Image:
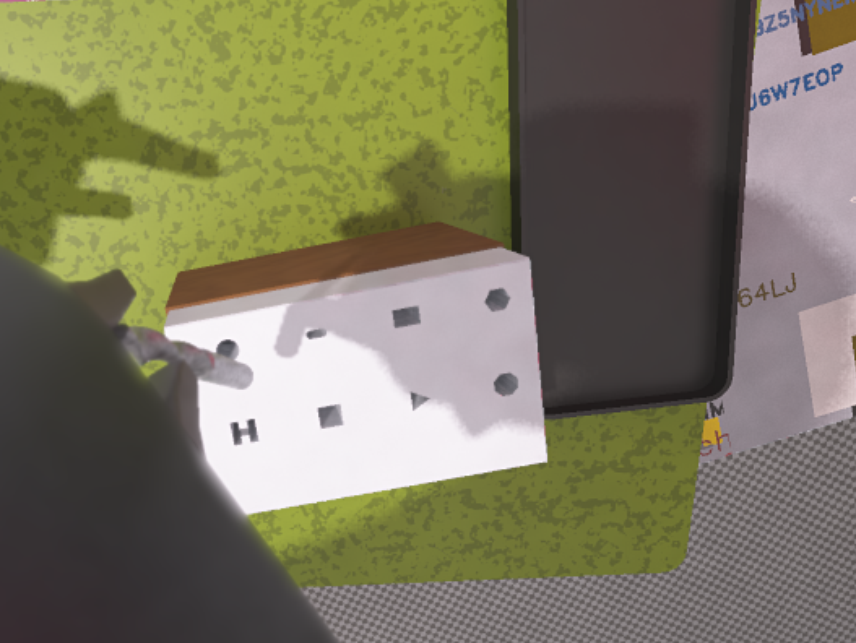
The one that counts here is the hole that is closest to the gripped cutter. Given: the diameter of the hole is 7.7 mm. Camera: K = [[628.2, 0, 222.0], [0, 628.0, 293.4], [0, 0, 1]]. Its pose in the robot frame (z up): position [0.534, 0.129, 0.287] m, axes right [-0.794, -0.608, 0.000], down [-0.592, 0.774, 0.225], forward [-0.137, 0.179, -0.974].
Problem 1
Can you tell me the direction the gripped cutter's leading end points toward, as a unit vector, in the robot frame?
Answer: [-0.50, 0.13, -0.85]

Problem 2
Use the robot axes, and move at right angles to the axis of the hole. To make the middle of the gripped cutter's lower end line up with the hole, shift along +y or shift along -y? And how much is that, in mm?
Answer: 4.3 mm +y

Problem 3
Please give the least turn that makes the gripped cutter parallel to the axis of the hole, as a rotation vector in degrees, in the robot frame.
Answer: [-8, -30, 0]

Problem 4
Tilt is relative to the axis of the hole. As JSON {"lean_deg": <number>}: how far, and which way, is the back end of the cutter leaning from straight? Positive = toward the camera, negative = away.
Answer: {"lean_deg": 27}

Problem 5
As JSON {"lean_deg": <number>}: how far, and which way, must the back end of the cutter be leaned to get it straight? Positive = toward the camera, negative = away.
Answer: {"lean_deg": -27}

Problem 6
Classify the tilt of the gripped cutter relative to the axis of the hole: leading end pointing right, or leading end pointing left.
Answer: Right

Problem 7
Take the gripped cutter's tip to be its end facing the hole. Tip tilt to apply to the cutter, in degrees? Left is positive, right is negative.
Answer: +17°

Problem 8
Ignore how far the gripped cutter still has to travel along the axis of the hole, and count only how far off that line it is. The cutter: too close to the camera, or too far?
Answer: Too close

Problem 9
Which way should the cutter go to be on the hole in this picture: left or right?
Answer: left

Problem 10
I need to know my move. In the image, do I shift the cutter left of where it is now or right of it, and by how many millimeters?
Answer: Left of it, 3.8 mm
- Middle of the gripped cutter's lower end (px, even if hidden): (241, 376)
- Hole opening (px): (227, 350)
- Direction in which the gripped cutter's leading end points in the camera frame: [0.32, 0.21, 0.92]
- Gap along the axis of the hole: 31.3 mm
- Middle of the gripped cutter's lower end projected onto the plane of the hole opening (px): (238, 342)
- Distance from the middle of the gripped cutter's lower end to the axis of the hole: 4.5 mm
